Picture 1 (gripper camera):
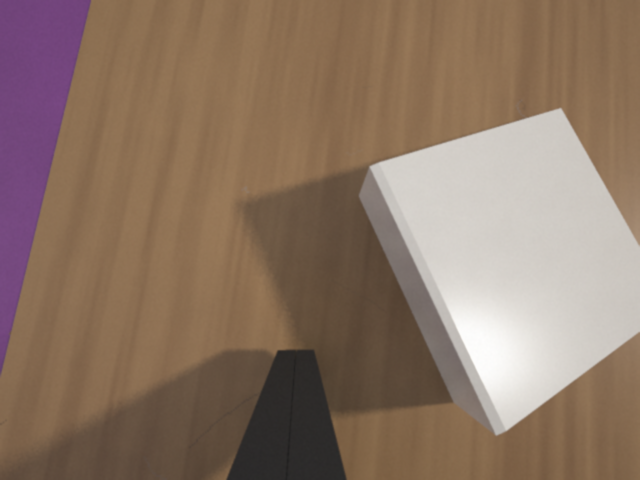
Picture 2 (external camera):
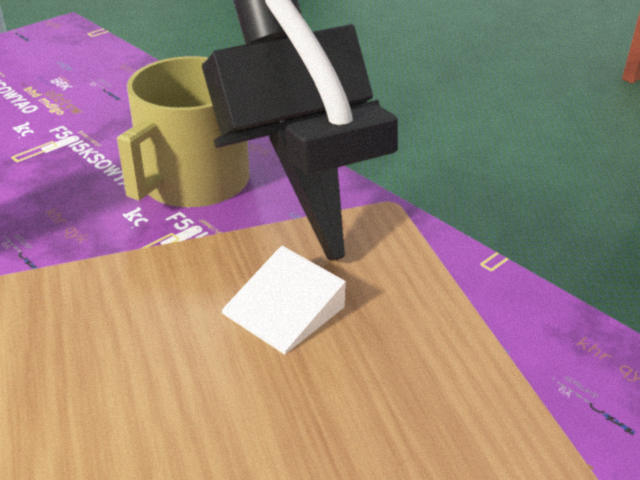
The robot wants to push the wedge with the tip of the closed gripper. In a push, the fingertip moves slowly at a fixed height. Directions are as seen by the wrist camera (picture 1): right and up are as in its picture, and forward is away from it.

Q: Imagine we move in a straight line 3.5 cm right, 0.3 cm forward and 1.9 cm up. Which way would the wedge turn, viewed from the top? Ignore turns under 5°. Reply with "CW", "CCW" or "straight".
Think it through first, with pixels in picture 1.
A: The push goes from (297, 367) to (448, 281).
In picture 1, it goes mostly right.
The center of mass is at (495, 257). Projected to the push's height, it's at (488, 259).
The push's line passes through the center of mass.
Pushing right, through the center of mass, slides it with almost no turn.
Answer: straight

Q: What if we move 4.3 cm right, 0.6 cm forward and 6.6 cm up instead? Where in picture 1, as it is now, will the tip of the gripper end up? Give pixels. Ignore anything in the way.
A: (474, 88)
